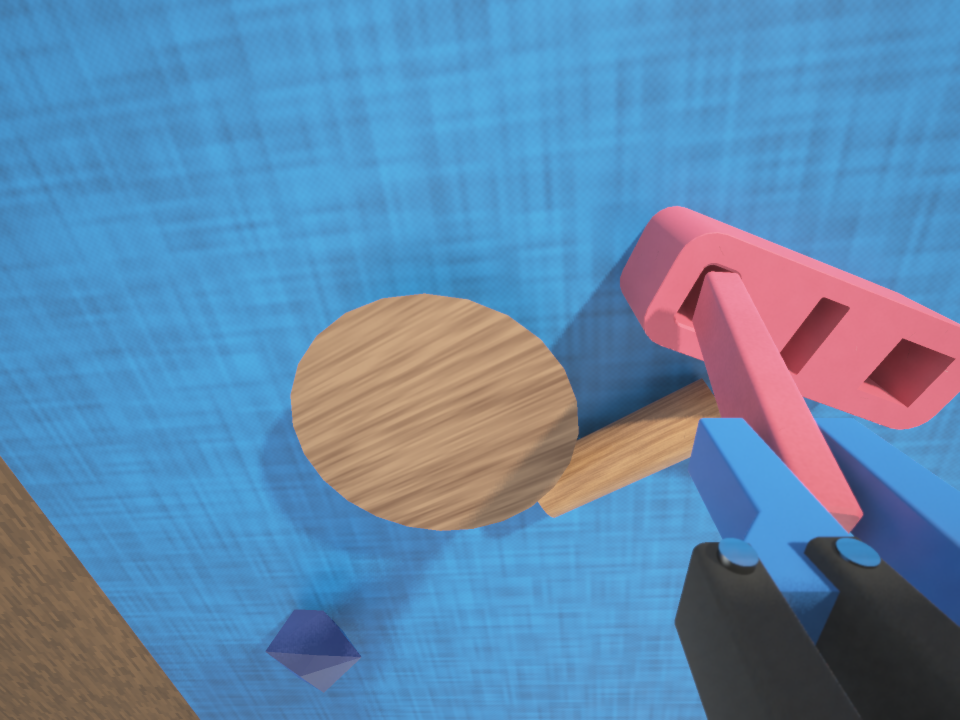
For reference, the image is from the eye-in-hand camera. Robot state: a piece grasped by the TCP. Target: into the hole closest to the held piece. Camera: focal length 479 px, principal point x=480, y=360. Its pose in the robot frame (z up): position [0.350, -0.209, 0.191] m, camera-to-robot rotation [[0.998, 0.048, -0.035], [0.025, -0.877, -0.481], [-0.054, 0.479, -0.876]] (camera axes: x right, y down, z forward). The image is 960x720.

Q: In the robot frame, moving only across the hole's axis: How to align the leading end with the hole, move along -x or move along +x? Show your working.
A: Move right ≈ 1.5 mm, along [1.00, 0.02, 0.00]
Move down in the image ≈ 3.4 mm, along [0.02, -1.00, 0.00]
x: 1.5 × 1.0 + 3.4 × 0.02 = 1.6 mm
So: +x

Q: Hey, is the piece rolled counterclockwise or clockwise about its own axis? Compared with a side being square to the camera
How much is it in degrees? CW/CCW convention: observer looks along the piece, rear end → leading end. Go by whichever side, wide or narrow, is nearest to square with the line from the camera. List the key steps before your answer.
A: Across its leading end, its midline runs from x=700, y=298 to x=728, y=300
Square to the camera, that would run from x=700, y=304 to x=728, y=293
So it's rolled about 31° clockwise
So: 31 degrees clockwise

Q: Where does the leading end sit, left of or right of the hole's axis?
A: left

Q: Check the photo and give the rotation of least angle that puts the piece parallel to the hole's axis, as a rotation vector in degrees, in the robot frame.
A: [-9, 7, 0]

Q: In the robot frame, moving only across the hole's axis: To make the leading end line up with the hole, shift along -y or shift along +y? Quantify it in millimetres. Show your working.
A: Move right ≈ 1.5 mm, along [1.00, 0.02, 0.00]
Move down in the image ≈ 3.4 mm, along [0.02, -1.00, 0.00]
y: 1.5 × 0.02 + 3.4 × -1.0 = -3.4 mm
So: 3.4 mm -y

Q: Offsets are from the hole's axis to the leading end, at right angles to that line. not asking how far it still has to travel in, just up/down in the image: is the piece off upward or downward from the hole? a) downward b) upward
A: b

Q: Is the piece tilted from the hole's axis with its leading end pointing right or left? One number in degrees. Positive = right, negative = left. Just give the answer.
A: 8

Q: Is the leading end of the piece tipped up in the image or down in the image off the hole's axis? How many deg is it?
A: 9 degrees up

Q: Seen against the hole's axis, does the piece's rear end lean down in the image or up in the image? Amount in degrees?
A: 9 degrees down

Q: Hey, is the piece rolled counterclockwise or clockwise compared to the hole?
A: counterclockwise

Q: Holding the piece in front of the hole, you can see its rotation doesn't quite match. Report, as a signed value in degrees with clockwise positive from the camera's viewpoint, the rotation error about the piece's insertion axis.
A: -20 degrees

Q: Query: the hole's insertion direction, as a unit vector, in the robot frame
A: [0.00, 0.00, -1.00]

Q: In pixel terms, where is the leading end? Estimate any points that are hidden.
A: x=714, y=299

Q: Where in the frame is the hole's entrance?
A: x=706, y=299

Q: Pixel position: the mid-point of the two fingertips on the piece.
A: x=768, y=445

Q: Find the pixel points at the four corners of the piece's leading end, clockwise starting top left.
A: x=708, y=272, x=737, y=274, x=720, y=323, x=693, y=321

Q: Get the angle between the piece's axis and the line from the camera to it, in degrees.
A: 32

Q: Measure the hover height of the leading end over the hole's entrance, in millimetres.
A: 8.6

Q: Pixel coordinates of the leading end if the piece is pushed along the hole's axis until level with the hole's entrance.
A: x=704, y=289

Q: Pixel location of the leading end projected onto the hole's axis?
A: x=716, y=309

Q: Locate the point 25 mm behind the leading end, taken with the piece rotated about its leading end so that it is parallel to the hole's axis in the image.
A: x=750, y=334
